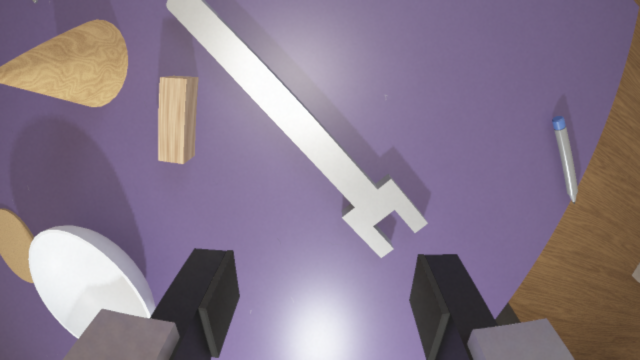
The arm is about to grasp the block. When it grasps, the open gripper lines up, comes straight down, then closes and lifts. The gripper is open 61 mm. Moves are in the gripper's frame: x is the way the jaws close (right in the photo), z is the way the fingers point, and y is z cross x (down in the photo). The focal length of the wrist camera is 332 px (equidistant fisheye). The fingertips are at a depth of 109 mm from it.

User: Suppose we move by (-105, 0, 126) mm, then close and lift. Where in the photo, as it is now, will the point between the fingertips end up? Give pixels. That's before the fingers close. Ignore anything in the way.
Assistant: (184, 163)

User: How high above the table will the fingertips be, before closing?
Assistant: 12 mm

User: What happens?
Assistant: It's held firmly, and lifts cleanly.

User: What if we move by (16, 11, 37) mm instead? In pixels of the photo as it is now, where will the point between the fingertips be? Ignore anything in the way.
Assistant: (360, 248)
